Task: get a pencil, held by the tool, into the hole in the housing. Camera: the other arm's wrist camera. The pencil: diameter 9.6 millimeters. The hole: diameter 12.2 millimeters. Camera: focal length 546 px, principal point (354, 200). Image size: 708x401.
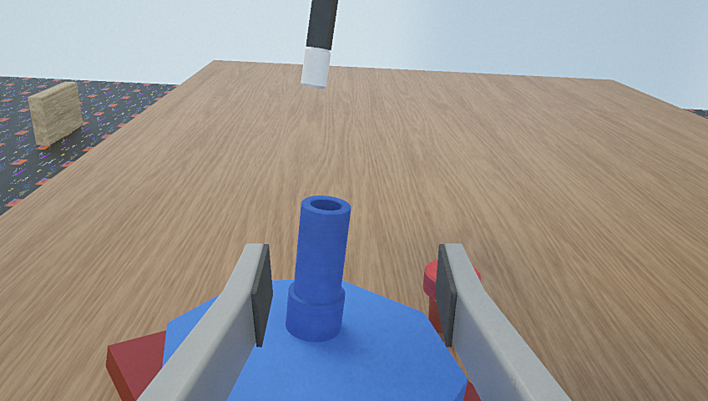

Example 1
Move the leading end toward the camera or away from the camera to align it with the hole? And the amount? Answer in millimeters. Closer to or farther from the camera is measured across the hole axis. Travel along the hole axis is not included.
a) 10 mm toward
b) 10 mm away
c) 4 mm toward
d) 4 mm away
a
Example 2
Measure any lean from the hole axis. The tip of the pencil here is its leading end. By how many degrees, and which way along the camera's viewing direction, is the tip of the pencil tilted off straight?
8° toward the camera
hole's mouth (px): (326, 204)
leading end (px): (313, 87)
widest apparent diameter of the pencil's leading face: 20 px
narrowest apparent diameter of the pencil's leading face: 1 px
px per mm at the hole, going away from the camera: 0.9
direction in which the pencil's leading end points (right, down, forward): [-0.15, 0.96, 0.21]
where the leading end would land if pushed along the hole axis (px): (303, 193)
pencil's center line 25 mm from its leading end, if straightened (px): (319, 17)
